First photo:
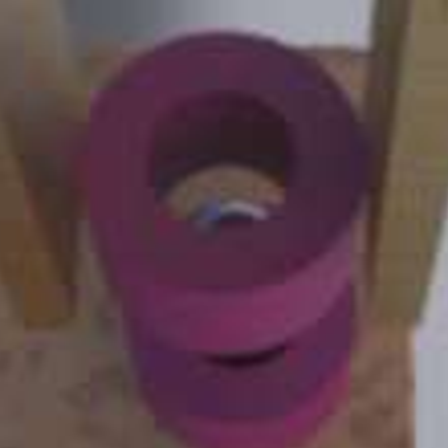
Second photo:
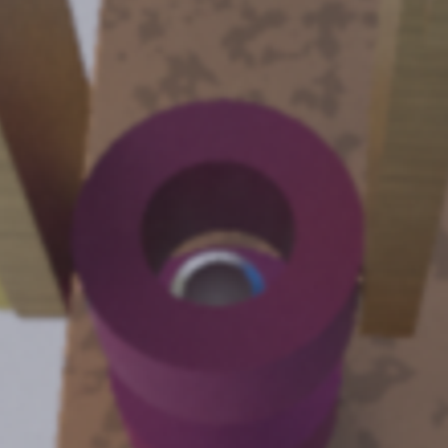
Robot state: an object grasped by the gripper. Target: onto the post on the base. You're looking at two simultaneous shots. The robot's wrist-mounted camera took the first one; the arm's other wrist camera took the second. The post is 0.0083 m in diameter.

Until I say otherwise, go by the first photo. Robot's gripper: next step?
It's lined up and straight, so guide it straight on.
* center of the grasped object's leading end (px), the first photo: (226, 230)
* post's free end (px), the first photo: (235, 242)
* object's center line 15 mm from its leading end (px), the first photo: (221, 161)
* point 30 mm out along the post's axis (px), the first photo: (224, 94)
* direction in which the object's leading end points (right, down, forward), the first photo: [0.00, 0.20, 0.98]
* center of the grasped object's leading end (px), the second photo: (225, 297)
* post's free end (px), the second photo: (217, 292)
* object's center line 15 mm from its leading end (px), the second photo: (218, 234)
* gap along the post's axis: 1 mm
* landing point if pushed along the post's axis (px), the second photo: (225, 301)
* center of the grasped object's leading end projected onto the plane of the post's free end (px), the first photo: (227, 234)
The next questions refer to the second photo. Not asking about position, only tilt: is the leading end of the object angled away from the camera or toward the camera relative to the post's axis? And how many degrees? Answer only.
0°
